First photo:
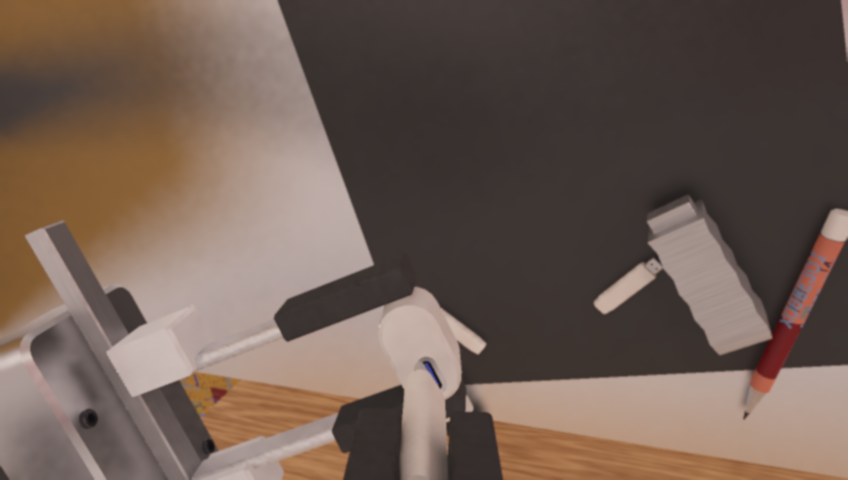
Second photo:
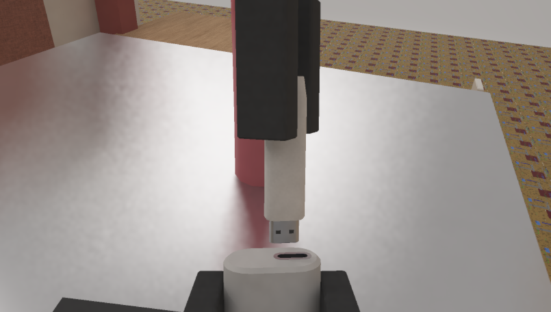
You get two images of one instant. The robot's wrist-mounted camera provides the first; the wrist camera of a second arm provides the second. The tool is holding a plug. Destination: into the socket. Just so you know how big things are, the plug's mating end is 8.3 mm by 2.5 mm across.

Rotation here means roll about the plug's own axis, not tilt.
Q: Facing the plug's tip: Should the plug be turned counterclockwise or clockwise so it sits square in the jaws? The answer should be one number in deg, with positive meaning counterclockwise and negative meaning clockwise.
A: 32
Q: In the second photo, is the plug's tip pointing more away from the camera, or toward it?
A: Away
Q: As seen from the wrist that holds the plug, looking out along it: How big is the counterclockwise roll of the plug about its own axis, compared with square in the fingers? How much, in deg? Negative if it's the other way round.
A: 32
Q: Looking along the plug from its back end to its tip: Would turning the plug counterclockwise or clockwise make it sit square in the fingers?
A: Clockwise
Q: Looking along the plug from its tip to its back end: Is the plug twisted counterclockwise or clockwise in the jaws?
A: Clockwise
